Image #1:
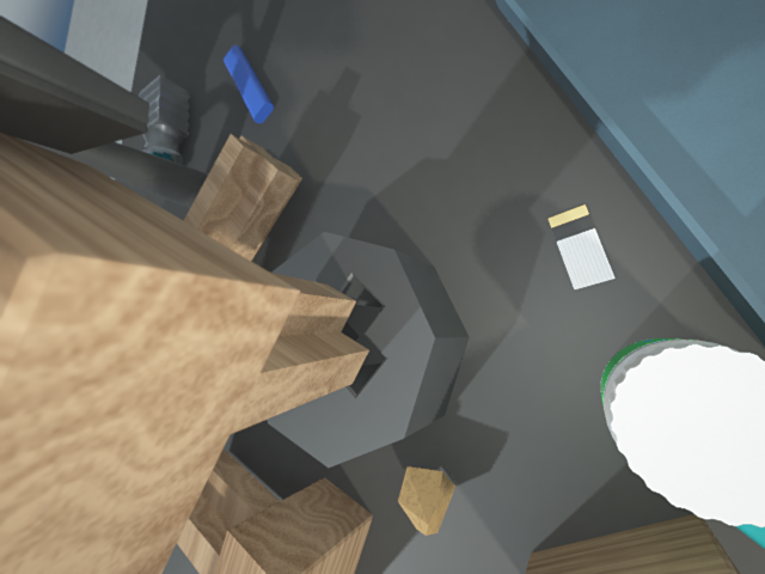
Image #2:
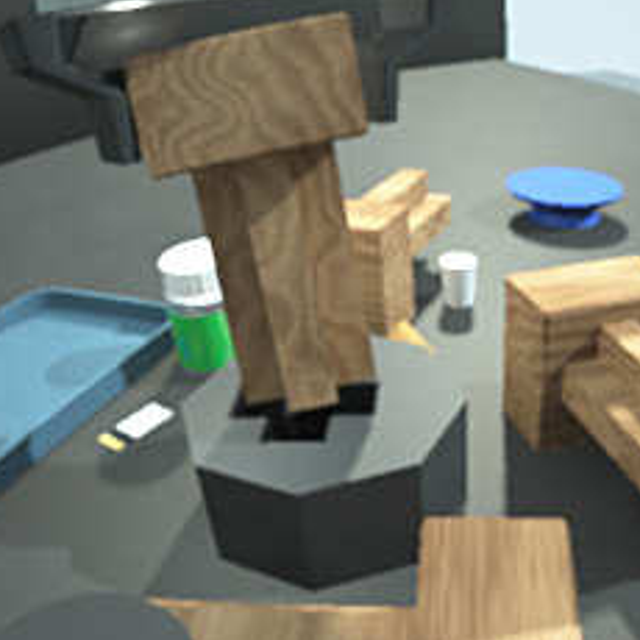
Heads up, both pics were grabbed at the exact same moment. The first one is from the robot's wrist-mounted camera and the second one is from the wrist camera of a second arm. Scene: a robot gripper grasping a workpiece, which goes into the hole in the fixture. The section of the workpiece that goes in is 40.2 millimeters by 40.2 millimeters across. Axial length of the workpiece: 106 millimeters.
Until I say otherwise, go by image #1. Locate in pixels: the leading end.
(318, 339)
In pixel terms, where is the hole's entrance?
(334, 335)
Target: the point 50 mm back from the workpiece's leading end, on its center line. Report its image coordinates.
(218, 349)
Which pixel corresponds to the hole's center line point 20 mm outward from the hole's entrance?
(298, 335)
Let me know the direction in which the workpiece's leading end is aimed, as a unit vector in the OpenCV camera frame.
[0.33, 0.10, 0.94]
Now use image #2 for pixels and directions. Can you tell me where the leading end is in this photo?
(311, 382)
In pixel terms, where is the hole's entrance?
(304, 398)
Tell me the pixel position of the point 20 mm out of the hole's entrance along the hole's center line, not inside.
(296, 343)
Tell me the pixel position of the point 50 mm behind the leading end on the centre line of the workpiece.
(277, 226)
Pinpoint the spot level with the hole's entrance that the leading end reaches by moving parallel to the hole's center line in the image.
(313, 399)
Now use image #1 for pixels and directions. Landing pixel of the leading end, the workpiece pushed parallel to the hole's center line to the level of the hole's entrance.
(328, 339)
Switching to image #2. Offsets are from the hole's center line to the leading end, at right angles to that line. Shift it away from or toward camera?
Away
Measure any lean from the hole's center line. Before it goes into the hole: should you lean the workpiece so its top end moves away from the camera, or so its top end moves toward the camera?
toward
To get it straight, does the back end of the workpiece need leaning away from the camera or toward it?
Toward the camera
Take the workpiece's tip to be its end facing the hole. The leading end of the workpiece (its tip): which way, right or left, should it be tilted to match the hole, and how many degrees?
Left, 4°
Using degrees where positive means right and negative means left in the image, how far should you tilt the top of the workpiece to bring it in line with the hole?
4°
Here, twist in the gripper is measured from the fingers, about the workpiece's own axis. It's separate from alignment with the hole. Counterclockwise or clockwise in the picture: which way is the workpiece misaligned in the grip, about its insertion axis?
clockwise
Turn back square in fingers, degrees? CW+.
-26°
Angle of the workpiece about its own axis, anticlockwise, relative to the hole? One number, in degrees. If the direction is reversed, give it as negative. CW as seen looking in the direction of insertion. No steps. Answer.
13
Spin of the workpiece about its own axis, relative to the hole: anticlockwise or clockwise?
anticlockwise
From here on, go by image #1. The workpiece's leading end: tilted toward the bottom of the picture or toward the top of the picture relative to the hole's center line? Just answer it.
up
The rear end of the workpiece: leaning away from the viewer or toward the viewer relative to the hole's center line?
toward
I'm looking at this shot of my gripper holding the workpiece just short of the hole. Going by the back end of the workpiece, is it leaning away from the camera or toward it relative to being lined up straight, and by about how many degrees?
Toward the camera, 12°
